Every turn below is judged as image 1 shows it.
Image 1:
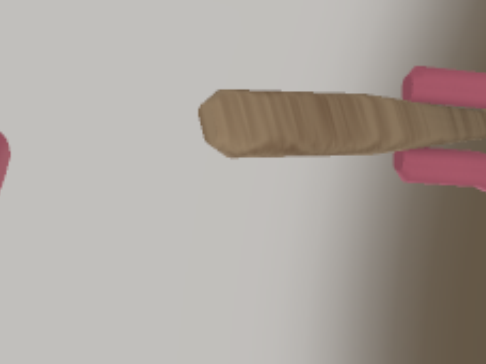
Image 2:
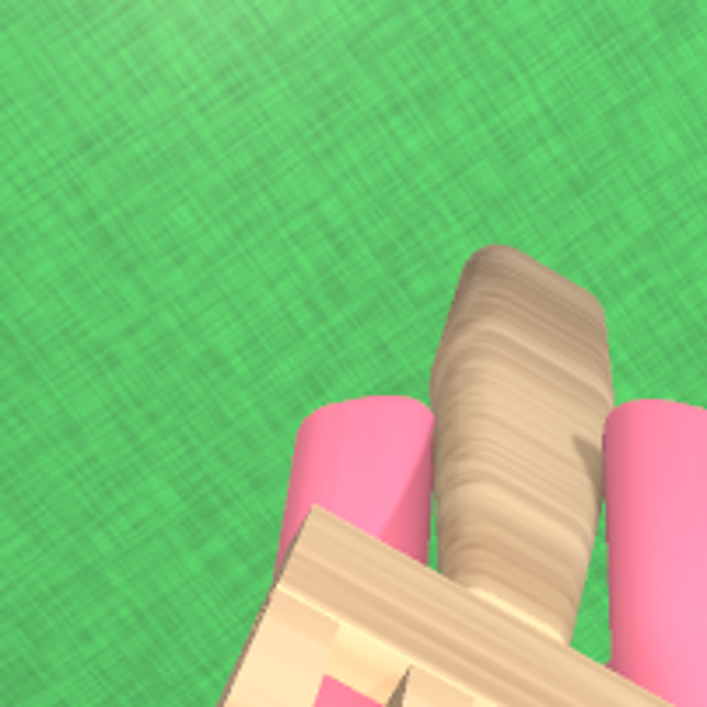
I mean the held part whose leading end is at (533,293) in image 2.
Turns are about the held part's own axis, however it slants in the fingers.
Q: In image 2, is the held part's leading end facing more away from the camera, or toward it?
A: away

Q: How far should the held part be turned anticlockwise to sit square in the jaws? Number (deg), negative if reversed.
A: -30

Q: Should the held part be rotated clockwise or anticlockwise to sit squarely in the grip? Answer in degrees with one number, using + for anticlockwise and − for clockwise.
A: -30
